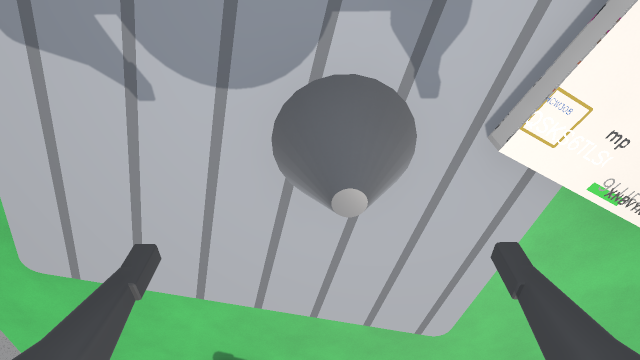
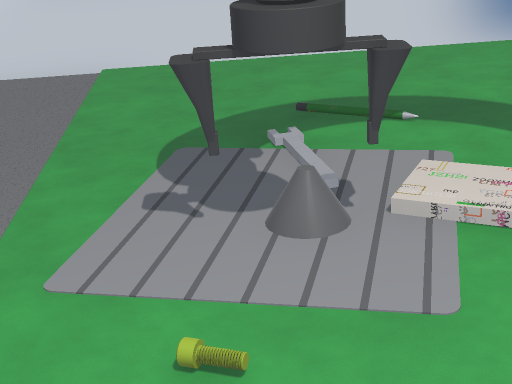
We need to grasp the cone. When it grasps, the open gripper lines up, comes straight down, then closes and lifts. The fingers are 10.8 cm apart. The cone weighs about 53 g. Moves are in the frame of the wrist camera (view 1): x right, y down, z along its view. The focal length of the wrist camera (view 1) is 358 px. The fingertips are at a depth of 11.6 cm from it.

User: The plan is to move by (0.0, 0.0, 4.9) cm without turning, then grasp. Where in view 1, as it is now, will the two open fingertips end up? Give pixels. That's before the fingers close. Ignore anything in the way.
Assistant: (207, 230) and (441, 229)

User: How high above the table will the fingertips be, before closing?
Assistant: 2.0 cm

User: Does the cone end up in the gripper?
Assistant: No.

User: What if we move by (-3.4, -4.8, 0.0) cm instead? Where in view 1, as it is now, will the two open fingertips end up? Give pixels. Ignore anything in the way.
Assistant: (56, 103) and (388, 100)

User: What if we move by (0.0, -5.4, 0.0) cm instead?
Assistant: (159, 86) and (492, 83)

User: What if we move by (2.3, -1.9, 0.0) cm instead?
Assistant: (230, 192) and (563, 190)

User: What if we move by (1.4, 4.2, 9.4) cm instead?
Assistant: (255, 290) and (439, 290)
